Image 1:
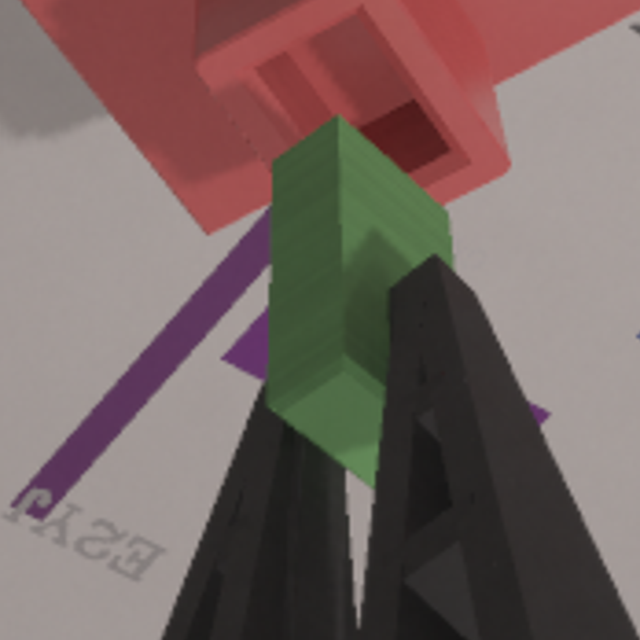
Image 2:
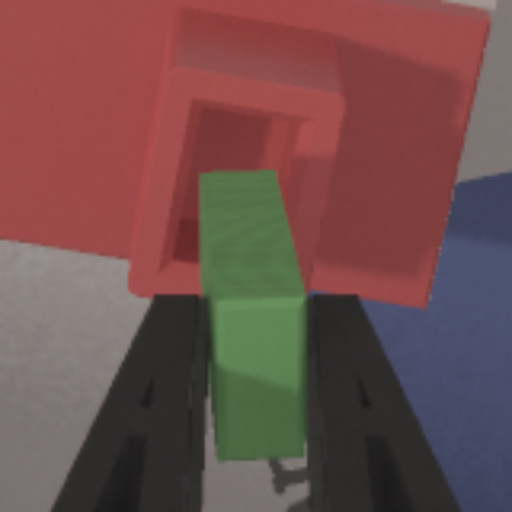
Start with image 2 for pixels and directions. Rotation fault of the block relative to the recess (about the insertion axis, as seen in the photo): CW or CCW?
CCW

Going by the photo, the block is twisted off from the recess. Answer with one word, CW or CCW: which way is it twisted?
CCW

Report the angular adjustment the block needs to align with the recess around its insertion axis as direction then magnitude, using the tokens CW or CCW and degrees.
CW 11

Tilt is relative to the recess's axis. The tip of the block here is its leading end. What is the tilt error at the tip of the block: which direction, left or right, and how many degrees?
Left, 3°

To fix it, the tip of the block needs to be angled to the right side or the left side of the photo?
It needs to be angled to the right side.

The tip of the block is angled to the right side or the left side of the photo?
It is angled to the left side.
